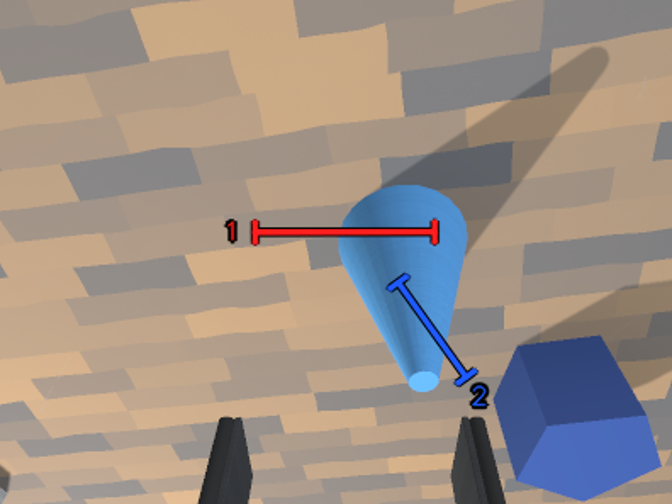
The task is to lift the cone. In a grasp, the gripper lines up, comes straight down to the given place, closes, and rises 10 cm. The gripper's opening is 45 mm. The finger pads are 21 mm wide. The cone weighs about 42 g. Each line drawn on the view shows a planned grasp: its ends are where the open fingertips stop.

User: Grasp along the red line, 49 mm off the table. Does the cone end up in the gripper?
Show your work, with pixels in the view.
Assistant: Open fingertips: (255, 232) and (434, 231)
Way in: clear.
Between the pads: nothing. They close 14 mm to the side of it.
Answer: No.
